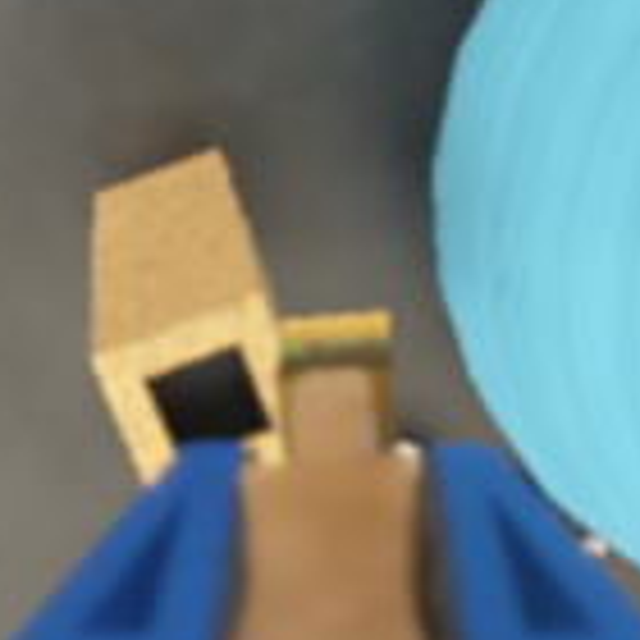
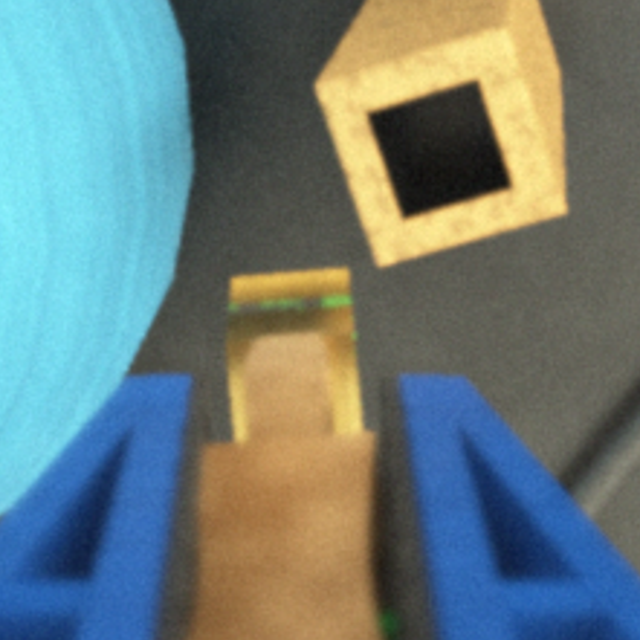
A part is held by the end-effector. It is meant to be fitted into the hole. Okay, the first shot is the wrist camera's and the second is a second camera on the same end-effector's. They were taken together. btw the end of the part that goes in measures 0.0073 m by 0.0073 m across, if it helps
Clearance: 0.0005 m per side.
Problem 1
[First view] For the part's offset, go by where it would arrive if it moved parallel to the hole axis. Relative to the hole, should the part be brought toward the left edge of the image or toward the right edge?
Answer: It should be brought toward the left edge.
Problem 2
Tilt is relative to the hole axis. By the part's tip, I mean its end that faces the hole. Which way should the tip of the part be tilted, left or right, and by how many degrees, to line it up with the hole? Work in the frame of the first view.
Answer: Left, 8 degrees
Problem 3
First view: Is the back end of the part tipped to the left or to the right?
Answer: left
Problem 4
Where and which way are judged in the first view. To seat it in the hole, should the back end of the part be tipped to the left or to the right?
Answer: right
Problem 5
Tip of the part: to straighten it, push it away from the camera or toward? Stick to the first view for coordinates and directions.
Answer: Toward
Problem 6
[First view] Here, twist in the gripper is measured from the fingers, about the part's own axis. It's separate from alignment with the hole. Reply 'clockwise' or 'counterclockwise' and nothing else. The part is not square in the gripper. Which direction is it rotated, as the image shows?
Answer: counterclockwise
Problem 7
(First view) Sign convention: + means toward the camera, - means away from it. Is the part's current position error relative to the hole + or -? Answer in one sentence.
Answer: The error is +.
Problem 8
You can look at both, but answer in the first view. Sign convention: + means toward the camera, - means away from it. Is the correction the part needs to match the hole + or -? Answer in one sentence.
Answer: The correction is -.
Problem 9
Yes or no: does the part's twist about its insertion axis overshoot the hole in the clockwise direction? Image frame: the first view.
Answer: Yes
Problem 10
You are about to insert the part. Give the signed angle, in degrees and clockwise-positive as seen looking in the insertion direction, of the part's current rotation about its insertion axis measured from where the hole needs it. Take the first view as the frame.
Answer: +14°
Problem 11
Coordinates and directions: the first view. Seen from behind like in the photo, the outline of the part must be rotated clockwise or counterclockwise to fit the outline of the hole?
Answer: counterclockwise
